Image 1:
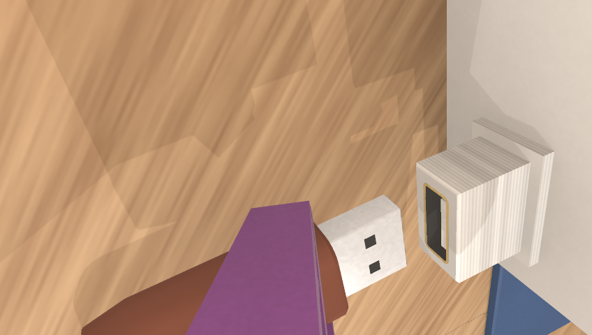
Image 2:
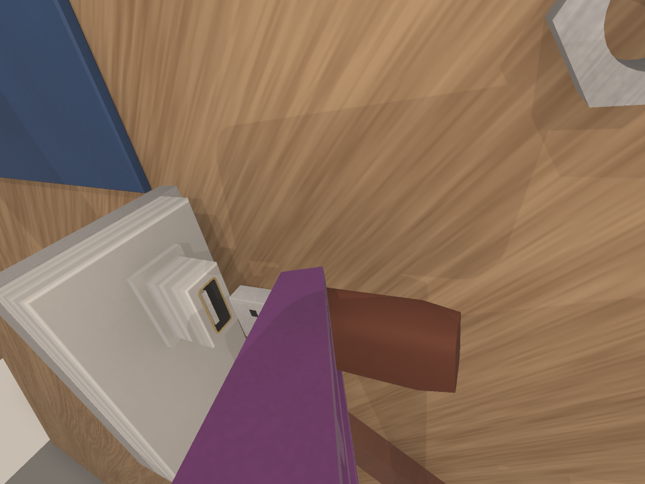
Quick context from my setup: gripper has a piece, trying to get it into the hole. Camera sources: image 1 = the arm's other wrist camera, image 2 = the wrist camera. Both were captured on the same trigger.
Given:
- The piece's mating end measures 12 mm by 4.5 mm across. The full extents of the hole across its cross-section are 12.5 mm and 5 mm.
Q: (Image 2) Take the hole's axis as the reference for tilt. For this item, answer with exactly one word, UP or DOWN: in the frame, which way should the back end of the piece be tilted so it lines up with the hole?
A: DOWN

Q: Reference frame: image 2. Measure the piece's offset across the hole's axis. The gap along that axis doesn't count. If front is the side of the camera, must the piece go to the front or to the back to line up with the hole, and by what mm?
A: To the front, 2 mm.

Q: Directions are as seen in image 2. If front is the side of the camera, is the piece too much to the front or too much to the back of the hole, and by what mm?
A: Too much to the back, 2 mm.

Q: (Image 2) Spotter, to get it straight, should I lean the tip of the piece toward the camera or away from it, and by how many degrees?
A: Toward the camera, 2°

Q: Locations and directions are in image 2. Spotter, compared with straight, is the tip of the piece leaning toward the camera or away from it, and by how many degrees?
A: Away from the camera, 2°

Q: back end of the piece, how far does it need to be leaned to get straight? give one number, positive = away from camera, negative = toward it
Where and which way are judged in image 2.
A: +2°
